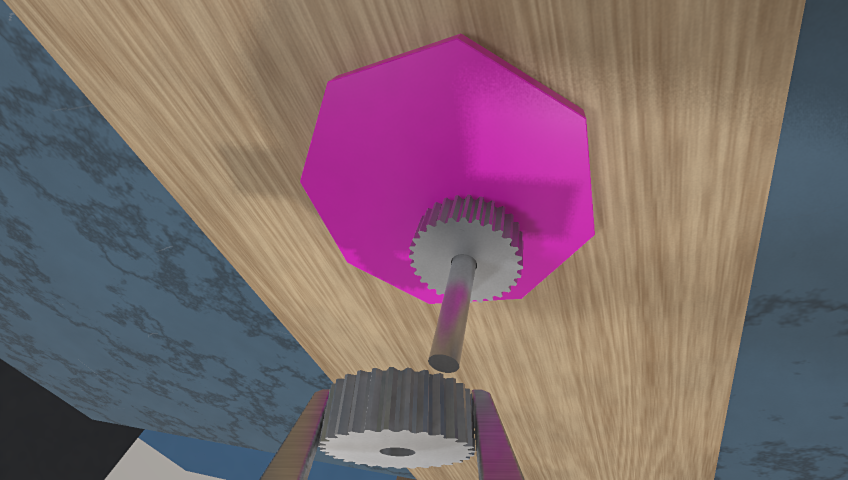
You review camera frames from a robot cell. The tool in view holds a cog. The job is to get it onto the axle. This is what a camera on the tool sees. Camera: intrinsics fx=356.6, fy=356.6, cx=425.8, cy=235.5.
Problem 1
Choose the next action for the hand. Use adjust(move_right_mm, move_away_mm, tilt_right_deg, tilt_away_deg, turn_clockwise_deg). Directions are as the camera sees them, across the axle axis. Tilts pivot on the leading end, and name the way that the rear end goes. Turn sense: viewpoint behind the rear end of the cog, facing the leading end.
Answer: adjust(10.3, -15.9, -12, -6, 0)
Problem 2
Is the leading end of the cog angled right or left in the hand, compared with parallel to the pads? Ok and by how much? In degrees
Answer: 0°
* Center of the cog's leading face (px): x=401, y=396
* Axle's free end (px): x=443, y=363
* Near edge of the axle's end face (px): x=446, y=355
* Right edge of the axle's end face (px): x=459, y=368
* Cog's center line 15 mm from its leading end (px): x=397, y=450
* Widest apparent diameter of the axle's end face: 32 px
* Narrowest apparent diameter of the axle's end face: 17 px
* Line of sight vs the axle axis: 59°
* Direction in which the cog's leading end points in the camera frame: [0.02, -0.73, 0.69]
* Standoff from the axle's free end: 6 mm
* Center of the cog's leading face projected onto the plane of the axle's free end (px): x=405, y=380
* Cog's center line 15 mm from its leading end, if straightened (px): x=387, y=446
